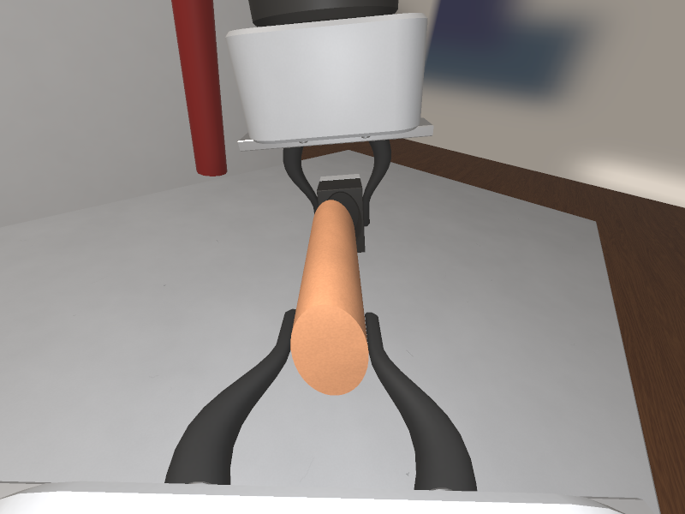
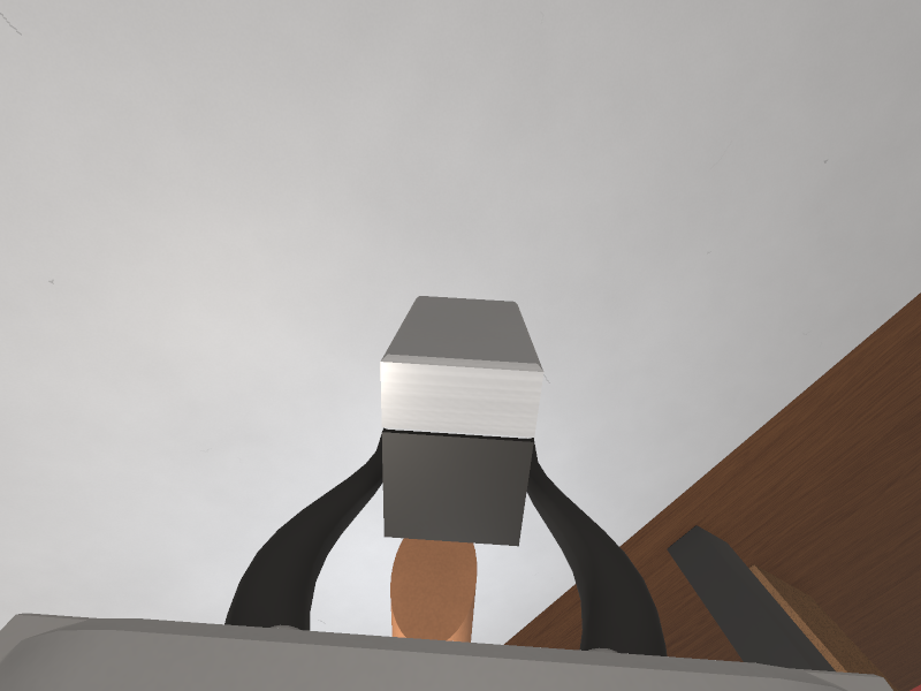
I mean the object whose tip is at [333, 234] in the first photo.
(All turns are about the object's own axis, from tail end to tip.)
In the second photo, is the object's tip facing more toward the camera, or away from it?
toward
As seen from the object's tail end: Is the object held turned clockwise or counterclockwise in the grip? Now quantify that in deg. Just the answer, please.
counterclockwise, 9 degrees
